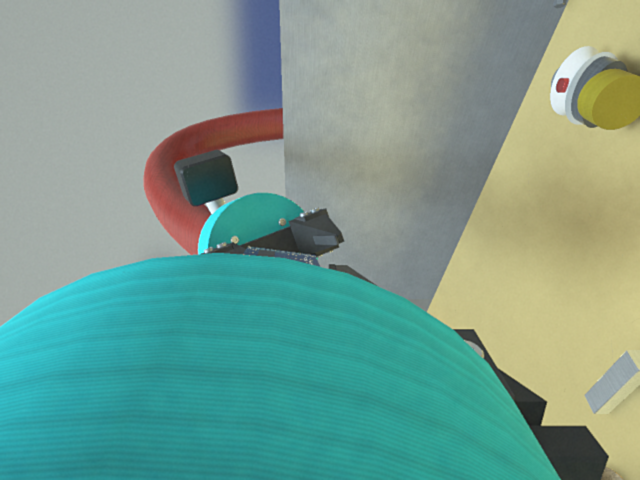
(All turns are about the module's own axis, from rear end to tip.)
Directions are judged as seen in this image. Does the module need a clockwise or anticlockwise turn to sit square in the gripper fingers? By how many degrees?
8 degrees anticlockwise
